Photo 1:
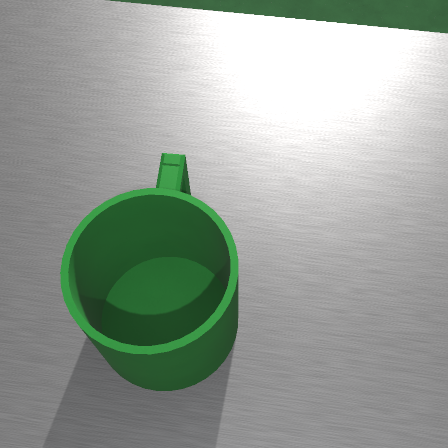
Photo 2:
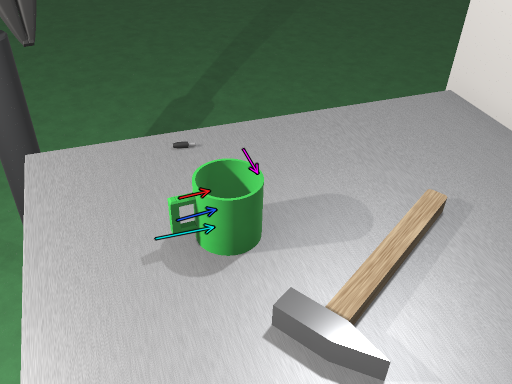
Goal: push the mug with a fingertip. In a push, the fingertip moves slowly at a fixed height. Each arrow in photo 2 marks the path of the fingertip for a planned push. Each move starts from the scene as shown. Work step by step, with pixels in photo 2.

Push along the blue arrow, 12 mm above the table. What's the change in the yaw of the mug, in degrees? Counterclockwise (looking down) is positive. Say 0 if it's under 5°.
Center of mass: [223, 211]
Path: [177, 220] to [215, 209]
Looking along the push, its line passes 31 mm left of the center of mass.
Pushing on the left turns it clockwise.
Answer: -23

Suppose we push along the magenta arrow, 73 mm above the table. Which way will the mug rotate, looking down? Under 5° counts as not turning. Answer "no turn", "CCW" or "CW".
Center of mass: [223, 211]
Path: [243, 149] to [257, 173]
Looking along the push, its line passes 42 mm left of the center of mass.
Pushing on the left turns it clockwise.
Answer: CW
